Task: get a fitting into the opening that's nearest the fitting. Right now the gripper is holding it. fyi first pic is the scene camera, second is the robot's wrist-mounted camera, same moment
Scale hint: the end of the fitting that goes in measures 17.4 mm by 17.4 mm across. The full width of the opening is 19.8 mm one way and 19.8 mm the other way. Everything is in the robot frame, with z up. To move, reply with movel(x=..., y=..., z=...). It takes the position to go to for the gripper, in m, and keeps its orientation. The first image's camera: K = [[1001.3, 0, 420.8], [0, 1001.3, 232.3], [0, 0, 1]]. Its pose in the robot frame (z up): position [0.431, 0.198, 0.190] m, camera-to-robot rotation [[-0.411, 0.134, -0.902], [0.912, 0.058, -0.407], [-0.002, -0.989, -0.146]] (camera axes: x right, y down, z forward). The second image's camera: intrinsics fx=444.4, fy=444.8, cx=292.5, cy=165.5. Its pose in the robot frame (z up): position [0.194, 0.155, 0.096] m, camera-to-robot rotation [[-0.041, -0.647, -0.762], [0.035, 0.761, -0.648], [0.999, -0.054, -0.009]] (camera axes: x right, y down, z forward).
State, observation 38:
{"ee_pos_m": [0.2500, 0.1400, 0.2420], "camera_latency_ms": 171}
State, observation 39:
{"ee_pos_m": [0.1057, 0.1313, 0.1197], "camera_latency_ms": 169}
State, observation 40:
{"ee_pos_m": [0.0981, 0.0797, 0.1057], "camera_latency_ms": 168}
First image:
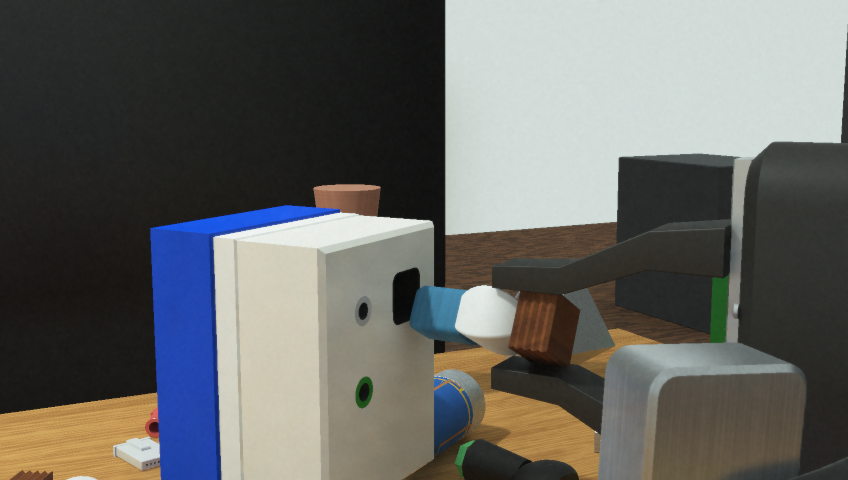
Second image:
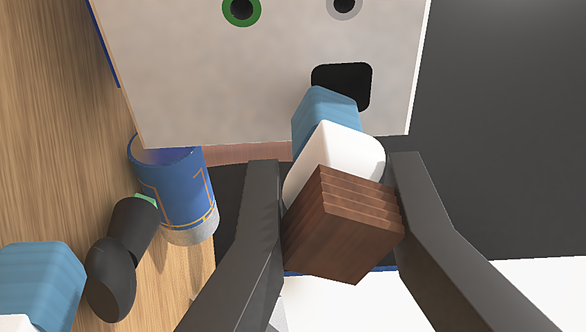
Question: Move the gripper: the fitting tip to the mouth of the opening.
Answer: movel(x=0.1020, y=0.0751, z=0.1121)
